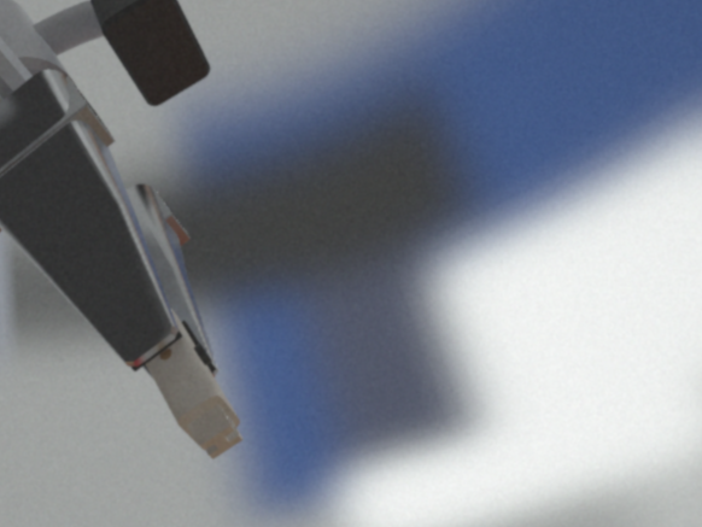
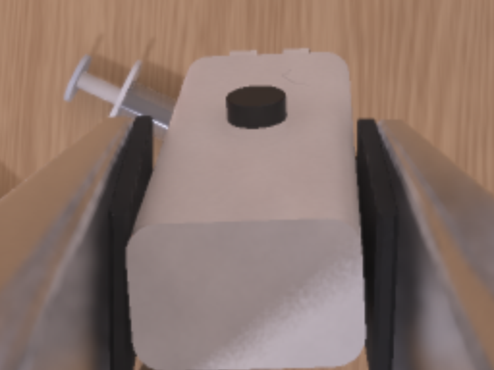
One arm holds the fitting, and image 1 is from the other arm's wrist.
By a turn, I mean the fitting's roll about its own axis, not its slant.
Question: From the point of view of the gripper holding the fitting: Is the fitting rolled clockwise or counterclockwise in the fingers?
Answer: counterclockwise
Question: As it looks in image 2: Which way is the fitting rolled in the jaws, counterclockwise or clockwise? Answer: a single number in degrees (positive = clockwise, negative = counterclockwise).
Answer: -4.0
